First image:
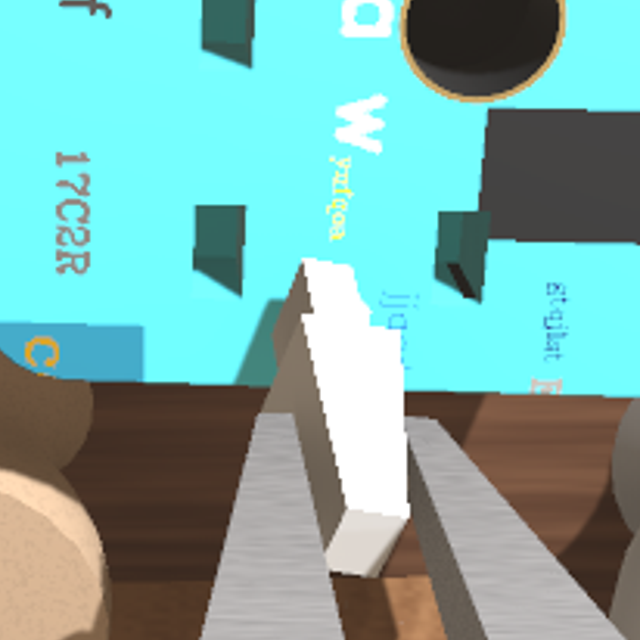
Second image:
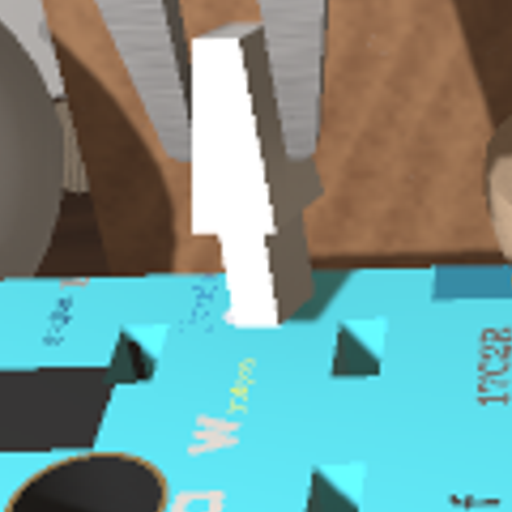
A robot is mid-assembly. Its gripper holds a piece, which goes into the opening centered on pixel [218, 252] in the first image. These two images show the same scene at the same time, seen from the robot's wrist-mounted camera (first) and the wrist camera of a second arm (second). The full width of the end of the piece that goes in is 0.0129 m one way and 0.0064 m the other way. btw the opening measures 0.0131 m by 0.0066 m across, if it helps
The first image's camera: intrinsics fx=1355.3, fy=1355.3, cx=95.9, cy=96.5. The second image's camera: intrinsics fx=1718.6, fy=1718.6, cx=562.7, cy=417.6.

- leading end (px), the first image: (310, 298)
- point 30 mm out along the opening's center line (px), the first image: (231, 360)
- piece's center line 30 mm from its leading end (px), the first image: (348, 479)
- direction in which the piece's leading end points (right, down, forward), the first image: [-0.01, -0.53, 0.85]
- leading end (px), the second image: (276, 310)
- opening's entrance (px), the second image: (359, 347)
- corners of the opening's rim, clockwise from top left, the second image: (340, 319), (387, 318), (378, 376), (330, 377)
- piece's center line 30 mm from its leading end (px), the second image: (241, 97)
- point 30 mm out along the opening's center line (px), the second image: (331, 158)
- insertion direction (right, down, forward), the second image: [0.04, 0.77, 0.64]
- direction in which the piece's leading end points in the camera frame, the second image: [0.09, 0.91, 0.40]
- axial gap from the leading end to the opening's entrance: 3.3 mm
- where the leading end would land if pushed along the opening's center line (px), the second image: (279, 329)
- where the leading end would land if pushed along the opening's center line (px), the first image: (307, 287)
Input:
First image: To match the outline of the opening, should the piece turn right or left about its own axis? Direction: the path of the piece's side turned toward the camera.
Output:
left
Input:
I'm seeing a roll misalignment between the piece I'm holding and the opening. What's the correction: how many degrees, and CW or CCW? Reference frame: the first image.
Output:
13° CCW
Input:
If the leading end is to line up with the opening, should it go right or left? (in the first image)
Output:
left
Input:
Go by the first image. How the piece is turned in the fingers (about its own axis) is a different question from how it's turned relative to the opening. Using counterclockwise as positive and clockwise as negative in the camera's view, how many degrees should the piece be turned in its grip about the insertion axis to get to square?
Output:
+13°
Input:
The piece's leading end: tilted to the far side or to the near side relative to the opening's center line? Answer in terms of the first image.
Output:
near side
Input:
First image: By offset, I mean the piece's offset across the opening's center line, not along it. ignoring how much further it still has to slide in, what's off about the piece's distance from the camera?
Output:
it's too far
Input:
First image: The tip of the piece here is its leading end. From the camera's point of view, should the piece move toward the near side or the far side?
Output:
Toward the near side.
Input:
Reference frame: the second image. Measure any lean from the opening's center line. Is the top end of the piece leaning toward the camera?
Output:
No
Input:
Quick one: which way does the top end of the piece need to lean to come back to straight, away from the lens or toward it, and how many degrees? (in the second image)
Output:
Toward the lens, 16°
